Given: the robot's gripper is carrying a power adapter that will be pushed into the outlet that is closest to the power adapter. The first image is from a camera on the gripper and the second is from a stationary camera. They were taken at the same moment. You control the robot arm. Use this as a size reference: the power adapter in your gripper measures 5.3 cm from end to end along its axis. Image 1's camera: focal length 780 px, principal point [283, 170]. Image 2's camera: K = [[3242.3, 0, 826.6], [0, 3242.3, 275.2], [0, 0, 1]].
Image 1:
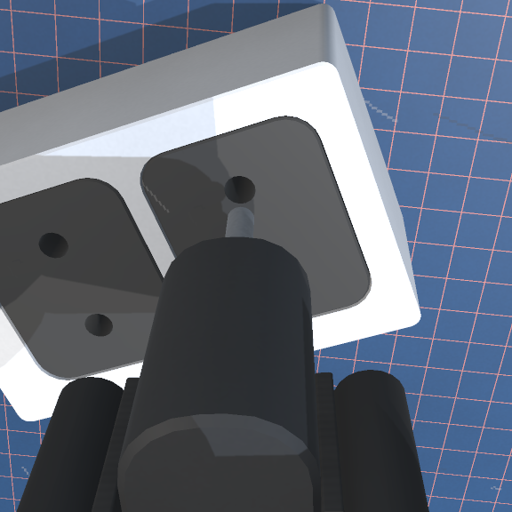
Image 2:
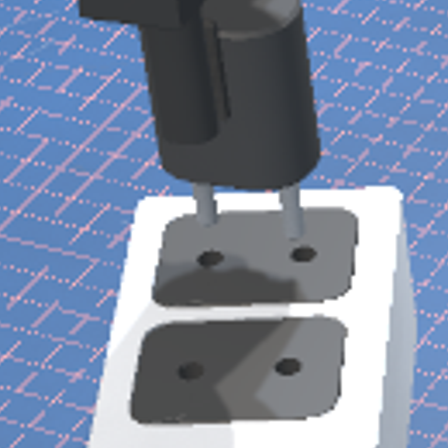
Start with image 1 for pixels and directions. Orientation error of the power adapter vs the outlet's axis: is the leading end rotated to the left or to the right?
Left

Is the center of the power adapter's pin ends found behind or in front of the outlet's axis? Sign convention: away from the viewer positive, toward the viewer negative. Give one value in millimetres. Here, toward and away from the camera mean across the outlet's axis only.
1.2

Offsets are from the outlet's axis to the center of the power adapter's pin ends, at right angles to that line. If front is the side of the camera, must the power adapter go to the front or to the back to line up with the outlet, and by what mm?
To the front, 1.2 mm.

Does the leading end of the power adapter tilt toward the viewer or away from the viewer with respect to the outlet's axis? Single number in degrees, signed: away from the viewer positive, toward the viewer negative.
1

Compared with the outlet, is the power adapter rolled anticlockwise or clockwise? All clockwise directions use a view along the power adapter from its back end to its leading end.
Clockwise

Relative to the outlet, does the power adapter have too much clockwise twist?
Yes.
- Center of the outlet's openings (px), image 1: [259, 234]
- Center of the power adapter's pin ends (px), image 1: [244, 266]
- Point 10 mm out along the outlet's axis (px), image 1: [254, 265]
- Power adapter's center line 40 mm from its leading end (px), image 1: [229, 444]
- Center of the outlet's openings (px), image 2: [256, 256]
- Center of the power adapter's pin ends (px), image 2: [251, 228]
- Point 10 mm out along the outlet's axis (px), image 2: [250, 217]
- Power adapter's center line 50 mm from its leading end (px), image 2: [220, 15]
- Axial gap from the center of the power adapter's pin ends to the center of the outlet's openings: 8.8 mm
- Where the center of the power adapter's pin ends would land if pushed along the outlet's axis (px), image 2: [257, 262]
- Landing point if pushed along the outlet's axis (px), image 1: [248, 238]
